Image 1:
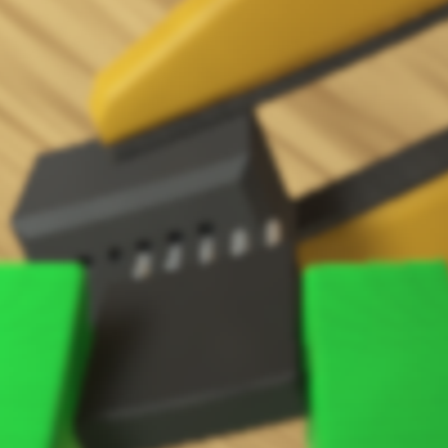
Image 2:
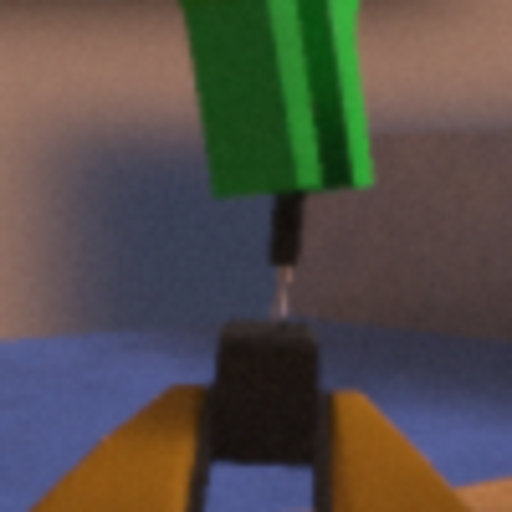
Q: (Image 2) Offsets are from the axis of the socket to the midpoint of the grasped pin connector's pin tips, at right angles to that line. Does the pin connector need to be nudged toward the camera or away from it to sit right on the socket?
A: Away from it
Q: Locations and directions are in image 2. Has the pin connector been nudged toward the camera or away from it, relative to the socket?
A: Toward it
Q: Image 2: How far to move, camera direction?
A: 5.3 mm away from the camera.
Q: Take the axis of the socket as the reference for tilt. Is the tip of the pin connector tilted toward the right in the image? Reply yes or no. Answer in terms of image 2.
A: no
